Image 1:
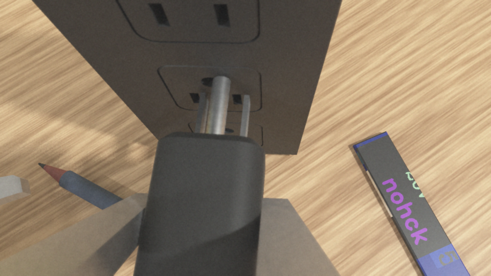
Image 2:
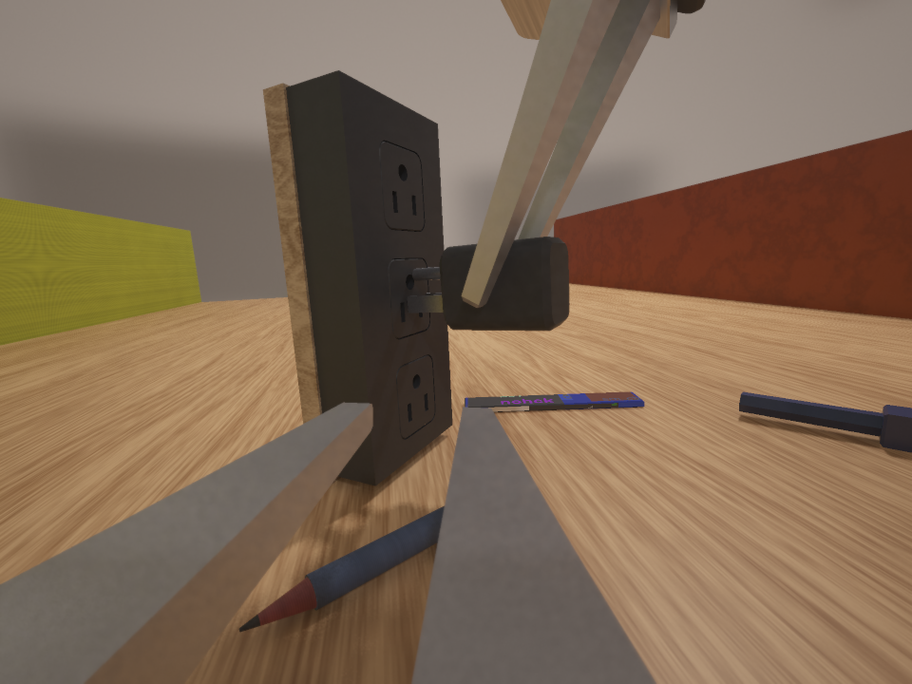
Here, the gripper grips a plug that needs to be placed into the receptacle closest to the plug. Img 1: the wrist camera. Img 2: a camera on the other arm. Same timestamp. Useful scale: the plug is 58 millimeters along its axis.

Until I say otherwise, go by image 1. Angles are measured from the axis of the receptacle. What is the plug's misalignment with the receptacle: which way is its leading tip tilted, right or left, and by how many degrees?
Right, 2 degrees

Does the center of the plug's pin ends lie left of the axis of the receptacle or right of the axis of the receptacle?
Right

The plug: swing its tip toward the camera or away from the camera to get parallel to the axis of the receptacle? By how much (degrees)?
Toward, 2 deg

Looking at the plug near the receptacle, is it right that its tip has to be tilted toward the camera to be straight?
Yes

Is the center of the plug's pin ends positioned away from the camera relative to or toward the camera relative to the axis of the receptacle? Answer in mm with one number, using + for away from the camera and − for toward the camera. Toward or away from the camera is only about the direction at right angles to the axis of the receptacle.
-3.1

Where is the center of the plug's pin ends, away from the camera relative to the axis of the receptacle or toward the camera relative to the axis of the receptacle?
Toward

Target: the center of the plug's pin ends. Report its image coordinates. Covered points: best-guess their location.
x=224, y=89

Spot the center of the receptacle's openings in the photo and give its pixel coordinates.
x=214, y=91

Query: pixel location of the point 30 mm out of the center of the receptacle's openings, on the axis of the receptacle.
x=204, y=194

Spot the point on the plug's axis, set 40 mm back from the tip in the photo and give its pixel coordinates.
x=206, y=233

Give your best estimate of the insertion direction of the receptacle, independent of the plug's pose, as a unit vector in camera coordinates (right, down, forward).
[0.05, -0.95, 0.31]

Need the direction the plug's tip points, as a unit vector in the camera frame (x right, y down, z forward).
[0.09, -0.94, 0.34]

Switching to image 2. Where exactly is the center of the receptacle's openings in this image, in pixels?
x=411, y=297

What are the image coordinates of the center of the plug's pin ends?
x=416, y=289

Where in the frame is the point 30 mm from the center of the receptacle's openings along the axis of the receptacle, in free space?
x=481, y=297

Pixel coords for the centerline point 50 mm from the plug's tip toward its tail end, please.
x=538, y=283

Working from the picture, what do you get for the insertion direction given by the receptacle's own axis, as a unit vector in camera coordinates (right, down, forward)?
[-0.89, -0.05, 0.45]

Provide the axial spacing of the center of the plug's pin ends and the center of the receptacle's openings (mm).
0.4 mm

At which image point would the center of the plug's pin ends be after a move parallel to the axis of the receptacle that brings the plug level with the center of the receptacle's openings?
x=415, y=289

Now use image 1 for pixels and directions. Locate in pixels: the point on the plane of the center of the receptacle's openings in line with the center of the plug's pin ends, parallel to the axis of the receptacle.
x=224, y=88

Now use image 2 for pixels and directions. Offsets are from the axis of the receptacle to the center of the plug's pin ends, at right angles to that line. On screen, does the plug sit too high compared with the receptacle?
Yes

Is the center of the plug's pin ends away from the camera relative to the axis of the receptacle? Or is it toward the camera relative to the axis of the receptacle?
Away

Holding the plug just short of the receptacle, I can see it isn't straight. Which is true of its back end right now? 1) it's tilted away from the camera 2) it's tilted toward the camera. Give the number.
2
